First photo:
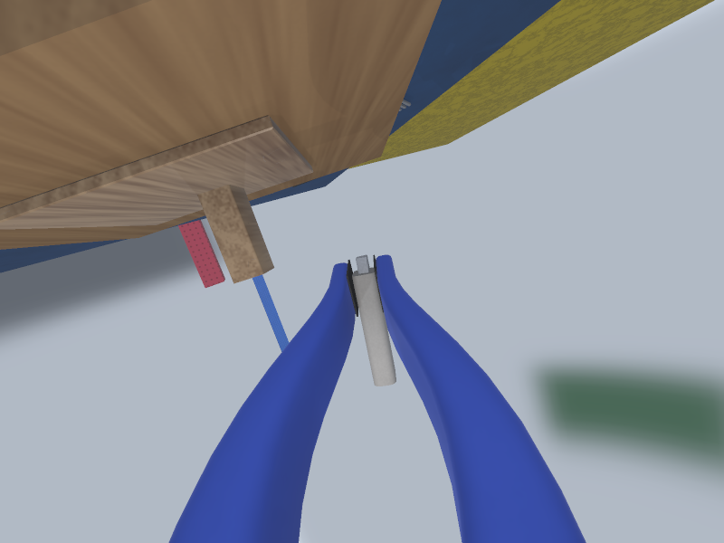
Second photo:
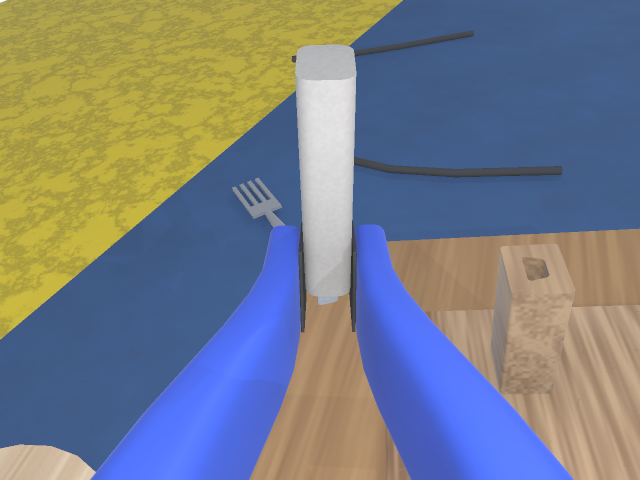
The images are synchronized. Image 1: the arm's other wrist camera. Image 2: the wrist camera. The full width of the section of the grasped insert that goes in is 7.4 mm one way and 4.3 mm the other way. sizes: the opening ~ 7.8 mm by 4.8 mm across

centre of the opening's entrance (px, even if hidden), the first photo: (255, 275)
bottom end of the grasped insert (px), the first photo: (361, 256)
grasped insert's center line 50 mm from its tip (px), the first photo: (384, 375)
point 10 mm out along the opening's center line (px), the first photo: (264, 297)
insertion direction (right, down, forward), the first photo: [-0.31, -0.94, -0.17]
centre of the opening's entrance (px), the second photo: (535, 268)
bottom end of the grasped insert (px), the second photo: (327, 292)
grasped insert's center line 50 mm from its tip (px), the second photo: (325, 63)
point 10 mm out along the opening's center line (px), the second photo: (541, 232)
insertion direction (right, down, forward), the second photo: [0.13, 0.76, 0.64]
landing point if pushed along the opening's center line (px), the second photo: (330, 309)
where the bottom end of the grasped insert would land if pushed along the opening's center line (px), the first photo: (357, 244)
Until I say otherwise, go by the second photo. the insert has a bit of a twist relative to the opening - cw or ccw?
ccw
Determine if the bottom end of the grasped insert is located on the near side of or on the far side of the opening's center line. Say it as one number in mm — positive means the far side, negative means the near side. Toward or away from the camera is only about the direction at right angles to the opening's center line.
-13.5
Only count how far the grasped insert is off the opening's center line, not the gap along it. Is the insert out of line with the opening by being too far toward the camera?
Yes
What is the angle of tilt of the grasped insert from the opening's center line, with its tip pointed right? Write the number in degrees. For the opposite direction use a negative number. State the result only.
-7
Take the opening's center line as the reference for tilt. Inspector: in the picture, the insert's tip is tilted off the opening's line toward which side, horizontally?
Left
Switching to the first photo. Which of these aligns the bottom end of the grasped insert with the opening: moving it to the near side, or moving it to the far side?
far side
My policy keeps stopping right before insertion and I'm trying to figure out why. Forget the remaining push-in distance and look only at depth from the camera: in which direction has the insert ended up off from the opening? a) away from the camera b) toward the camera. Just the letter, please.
b
